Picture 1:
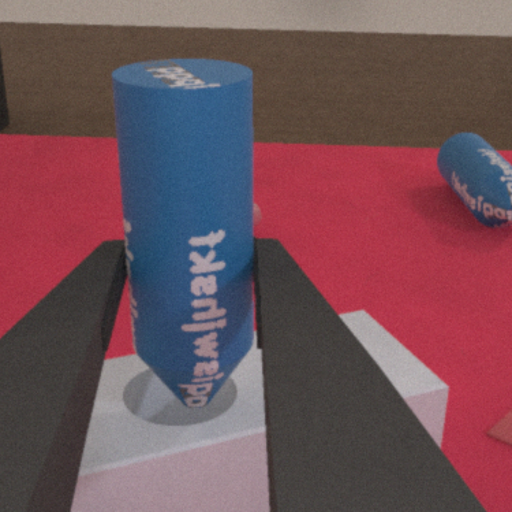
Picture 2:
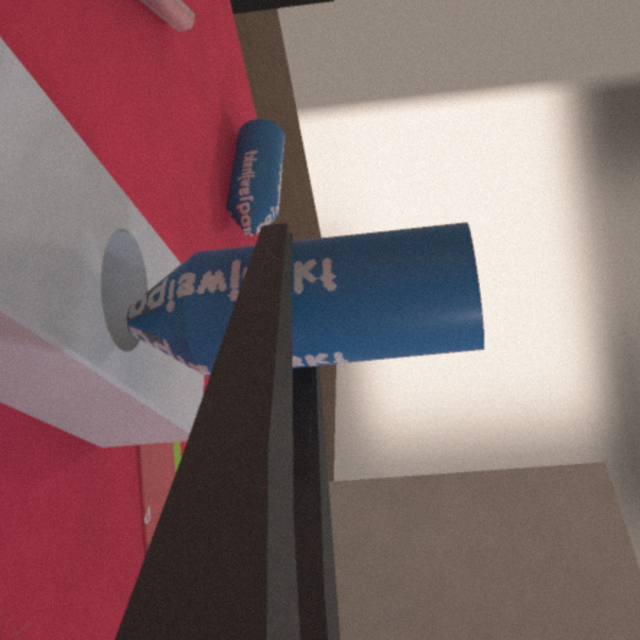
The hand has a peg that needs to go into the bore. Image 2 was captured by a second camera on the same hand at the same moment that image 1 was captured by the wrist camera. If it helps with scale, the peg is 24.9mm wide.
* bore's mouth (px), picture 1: (180, 392)
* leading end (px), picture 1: (196, 400)
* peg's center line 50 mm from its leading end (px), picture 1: (187, 177)
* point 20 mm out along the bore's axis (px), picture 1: (177, 312)
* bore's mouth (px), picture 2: (126, 289)
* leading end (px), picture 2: (132, 319)
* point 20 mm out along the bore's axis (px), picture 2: (220, 280)
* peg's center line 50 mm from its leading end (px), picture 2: (376, 295)
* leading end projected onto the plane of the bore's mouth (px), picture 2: (126, 320)
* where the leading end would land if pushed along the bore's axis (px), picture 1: (196, 405)
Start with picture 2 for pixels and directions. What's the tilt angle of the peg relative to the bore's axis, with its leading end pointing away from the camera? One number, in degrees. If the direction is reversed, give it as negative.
1
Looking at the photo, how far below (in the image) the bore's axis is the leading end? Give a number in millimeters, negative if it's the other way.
6
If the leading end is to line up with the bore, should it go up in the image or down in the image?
up
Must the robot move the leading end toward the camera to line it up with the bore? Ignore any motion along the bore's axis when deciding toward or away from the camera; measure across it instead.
no
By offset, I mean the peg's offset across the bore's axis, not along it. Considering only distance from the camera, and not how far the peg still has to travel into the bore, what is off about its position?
It is too close to the camera
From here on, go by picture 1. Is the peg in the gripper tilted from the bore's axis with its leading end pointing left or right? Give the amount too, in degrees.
right, 1°
